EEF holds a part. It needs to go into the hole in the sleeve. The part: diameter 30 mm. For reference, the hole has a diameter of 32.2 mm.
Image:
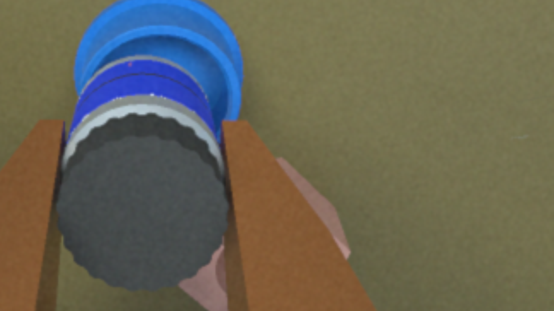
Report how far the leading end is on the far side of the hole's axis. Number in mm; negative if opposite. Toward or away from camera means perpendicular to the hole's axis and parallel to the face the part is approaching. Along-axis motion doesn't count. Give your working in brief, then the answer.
Leading end at (142, 118), hole at (159, 102)
Gap along the axis ≈ 8.6 mm
Pushed straight in, it lands at (142, 101)
Its miss has a component of 1.1 px toward the camera
Scale that way ≈ 3.88 px/mm
Offset = 1.1 / 3.88 = 0.3 mm
Final answer: -0.3

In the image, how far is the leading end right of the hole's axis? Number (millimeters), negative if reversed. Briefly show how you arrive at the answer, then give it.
Leading end at (142, 118), hole at (159, 102)
Gap along the axis ≈ 8.6 mm
Pushed straight in, it lands at (142, 101)
Its miss has a component of 16.4 px left
Scale that way ≈ 4.32 px/mm
Offset = 16.4 / 4.32 = 3.8 mm
Final answer: -3.8

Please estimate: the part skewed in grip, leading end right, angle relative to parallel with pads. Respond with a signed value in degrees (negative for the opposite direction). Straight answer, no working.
0

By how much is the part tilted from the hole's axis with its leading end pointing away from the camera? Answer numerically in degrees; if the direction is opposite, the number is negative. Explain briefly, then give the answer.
If it were straight, the part would be seen about 27° from end-on
It's seen about 18° from end-on
Its back end leans 27 - 18 = 9° toward the camera, so its leading end points away from the camera
Final answer: 9

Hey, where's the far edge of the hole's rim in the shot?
(159, 162)

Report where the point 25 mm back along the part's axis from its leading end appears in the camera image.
(142, 159)

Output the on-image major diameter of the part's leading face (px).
117

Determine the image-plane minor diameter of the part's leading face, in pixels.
110

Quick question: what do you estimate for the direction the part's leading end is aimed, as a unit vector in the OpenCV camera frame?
[0.03, -0.35, 0.93]

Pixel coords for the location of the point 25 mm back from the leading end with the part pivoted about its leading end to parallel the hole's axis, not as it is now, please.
(142, 177)
